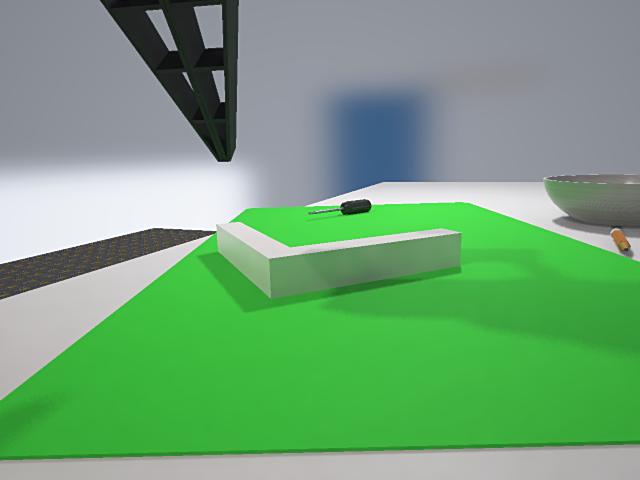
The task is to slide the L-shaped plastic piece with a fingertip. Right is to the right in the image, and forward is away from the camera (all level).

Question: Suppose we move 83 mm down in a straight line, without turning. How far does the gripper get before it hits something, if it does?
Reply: All the way
